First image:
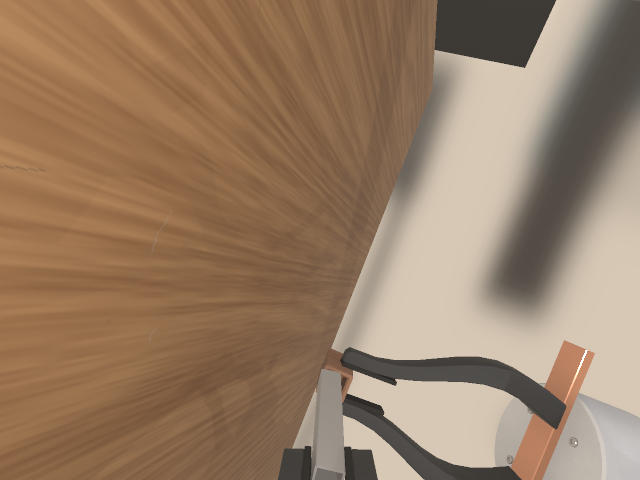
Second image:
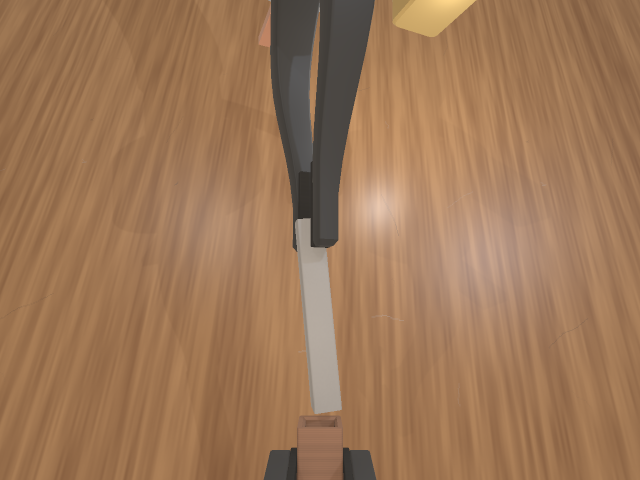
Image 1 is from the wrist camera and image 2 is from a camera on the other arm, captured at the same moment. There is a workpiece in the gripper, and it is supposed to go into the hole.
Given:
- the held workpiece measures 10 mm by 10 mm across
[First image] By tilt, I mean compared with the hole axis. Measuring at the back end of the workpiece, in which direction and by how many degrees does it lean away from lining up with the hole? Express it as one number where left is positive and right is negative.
-3°
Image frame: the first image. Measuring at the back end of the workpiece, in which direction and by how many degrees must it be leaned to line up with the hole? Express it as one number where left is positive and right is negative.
+3°
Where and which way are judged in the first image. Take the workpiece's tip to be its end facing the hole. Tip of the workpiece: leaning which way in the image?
Left
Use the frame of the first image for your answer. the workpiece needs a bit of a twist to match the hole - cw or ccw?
cw
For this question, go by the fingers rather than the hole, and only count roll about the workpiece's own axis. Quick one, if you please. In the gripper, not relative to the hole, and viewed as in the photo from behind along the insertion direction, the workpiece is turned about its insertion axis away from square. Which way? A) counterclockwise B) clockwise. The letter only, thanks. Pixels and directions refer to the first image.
B
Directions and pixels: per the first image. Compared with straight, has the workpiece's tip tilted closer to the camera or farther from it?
Closer to the camera.
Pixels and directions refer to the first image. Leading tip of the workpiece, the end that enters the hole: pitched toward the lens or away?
Toward the lens
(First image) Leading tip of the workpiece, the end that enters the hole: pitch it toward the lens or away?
Away
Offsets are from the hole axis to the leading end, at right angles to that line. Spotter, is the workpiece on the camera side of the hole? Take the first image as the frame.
Yes
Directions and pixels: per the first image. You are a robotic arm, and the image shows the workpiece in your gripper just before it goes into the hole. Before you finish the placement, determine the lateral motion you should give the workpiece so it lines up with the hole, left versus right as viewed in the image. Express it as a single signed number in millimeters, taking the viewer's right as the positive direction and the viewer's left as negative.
+3 mm
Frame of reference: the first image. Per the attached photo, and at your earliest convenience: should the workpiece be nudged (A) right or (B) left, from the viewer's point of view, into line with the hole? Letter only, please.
A
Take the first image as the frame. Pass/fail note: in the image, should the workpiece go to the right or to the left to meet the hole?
To the right
